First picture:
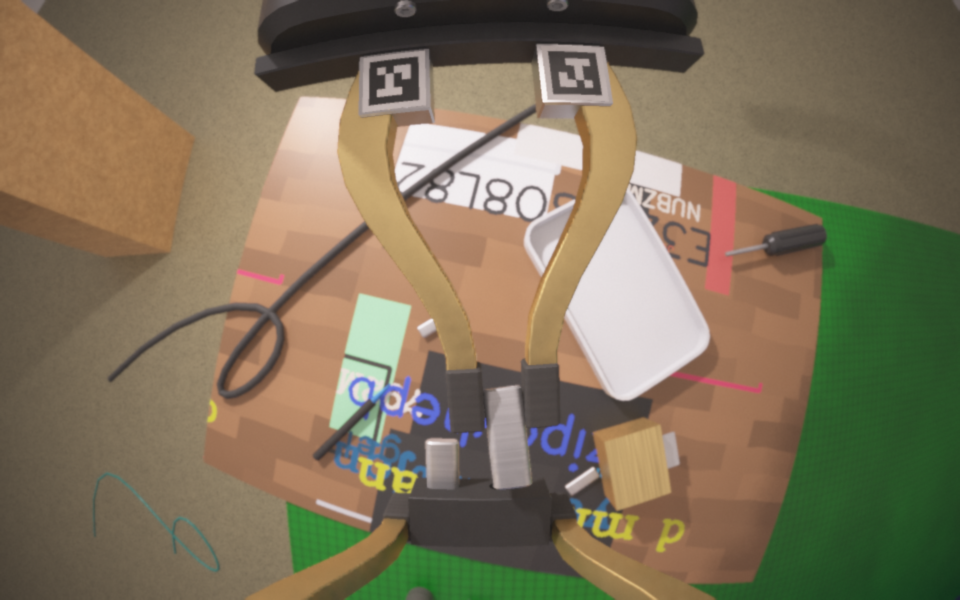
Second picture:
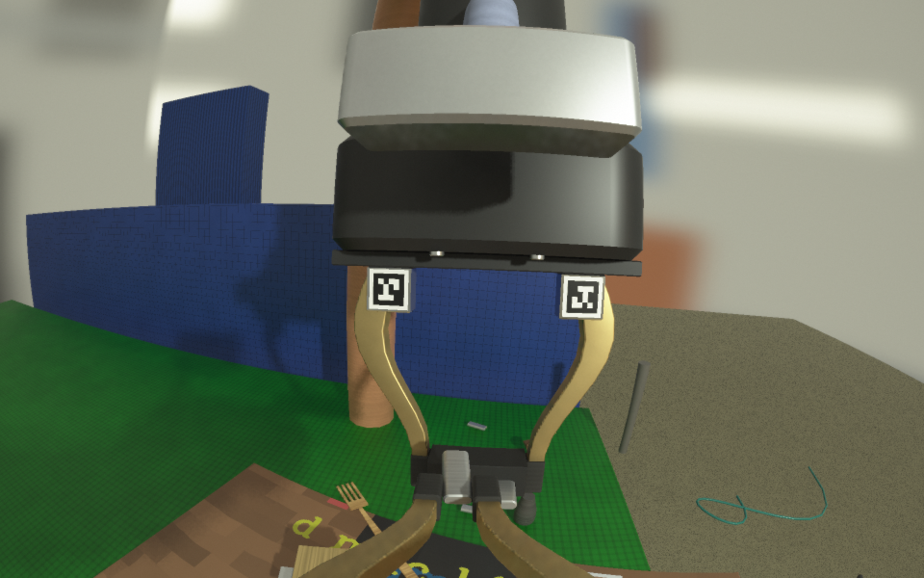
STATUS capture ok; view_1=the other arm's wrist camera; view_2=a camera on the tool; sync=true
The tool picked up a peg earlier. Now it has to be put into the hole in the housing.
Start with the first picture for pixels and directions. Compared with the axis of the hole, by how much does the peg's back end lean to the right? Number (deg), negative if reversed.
-7
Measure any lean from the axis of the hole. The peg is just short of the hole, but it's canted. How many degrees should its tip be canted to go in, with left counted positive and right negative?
+7°
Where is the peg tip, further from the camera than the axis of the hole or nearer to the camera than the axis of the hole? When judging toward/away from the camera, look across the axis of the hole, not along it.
Nearer
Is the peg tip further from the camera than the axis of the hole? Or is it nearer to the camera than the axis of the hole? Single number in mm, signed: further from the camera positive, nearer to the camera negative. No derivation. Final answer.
-18
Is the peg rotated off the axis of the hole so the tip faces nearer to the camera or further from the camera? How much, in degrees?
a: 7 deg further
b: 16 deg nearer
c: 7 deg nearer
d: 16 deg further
c
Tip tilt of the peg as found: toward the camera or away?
As found, the tip is tilted 7° toward the camera.
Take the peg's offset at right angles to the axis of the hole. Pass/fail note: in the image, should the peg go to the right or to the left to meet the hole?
To the left
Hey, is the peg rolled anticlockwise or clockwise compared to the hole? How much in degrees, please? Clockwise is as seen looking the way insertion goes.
2 deg clockwise
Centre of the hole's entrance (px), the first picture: [505, 486]
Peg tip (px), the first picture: [513, 486]
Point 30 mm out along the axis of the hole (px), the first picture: [507, 386]
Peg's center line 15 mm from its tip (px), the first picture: [506, 427]
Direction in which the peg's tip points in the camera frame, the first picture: [0.12, 0.98, -0.15]
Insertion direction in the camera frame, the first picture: [0.00, 1.00, -0.01]
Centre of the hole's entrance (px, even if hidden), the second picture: [457, 482]
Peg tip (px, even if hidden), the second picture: [455, 454]
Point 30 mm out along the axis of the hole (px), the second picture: [450, 529]
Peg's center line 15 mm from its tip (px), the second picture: [456, 480]
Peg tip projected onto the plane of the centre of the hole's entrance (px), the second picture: [457, 443]
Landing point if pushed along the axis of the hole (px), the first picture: [512, 515]
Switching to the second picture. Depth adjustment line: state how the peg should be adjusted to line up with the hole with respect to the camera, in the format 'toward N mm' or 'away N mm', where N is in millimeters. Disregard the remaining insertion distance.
away 18 mm
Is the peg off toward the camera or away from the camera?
toward the camera
